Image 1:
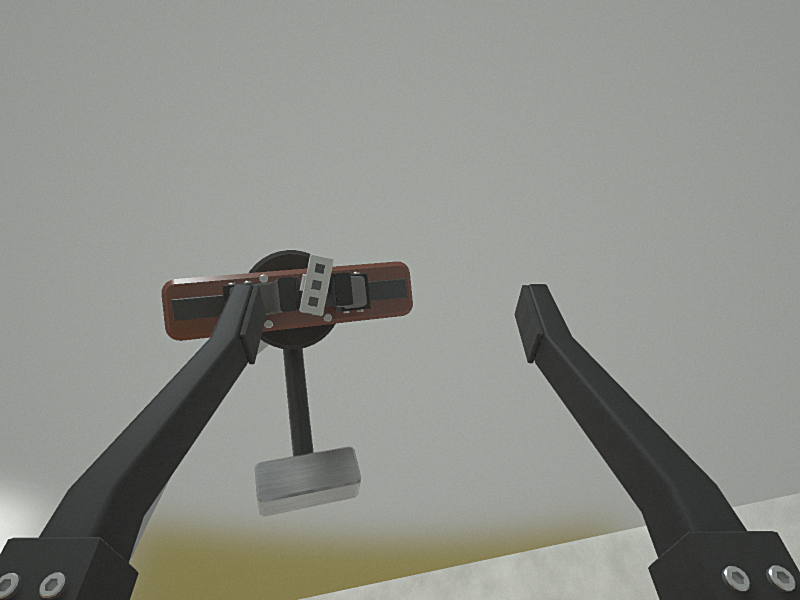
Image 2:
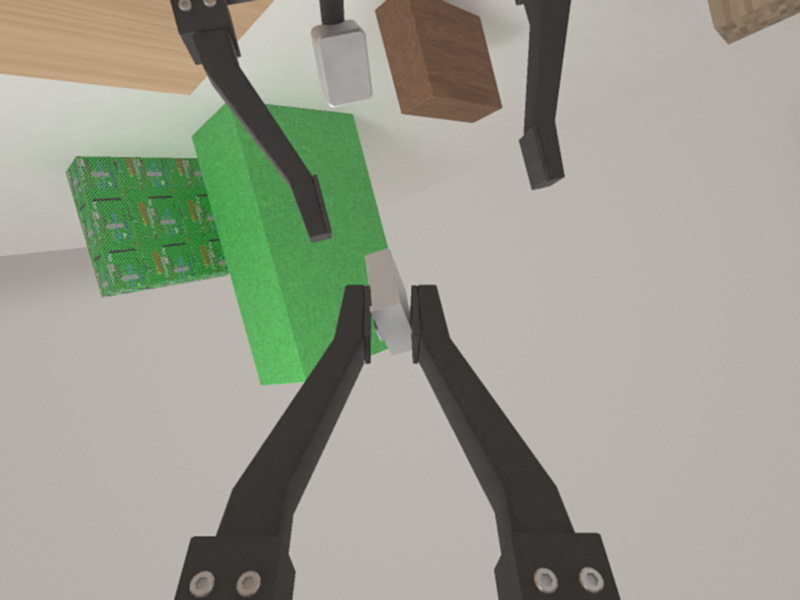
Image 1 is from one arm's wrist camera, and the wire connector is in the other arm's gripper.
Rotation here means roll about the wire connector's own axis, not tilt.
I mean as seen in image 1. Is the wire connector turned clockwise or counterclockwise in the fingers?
Clockwise
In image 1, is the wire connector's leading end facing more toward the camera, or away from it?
Toward
